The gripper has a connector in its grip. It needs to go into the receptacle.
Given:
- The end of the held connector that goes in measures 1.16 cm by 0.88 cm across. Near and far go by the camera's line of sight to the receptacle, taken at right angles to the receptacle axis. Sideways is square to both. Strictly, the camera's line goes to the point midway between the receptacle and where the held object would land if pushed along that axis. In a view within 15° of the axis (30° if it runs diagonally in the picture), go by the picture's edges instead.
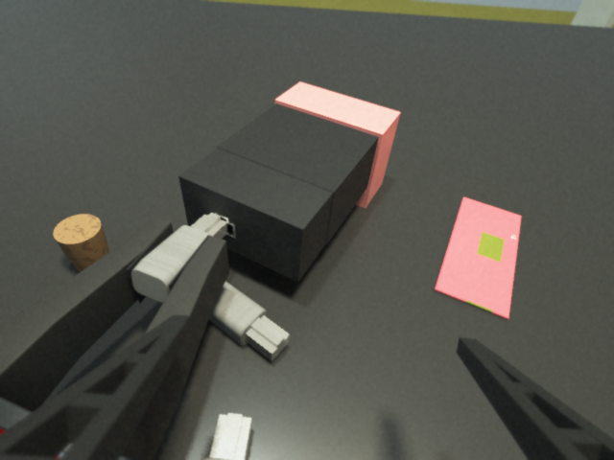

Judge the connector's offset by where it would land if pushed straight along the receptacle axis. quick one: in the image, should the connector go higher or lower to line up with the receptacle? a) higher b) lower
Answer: b
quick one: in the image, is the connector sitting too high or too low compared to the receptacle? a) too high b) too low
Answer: a
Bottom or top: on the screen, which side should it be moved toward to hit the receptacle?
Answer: bottom
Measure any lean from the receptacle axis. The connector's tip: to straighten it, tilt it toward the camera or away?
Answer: Toward, by 12°.
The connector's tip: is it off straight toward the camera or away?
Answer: Away, by 12°.
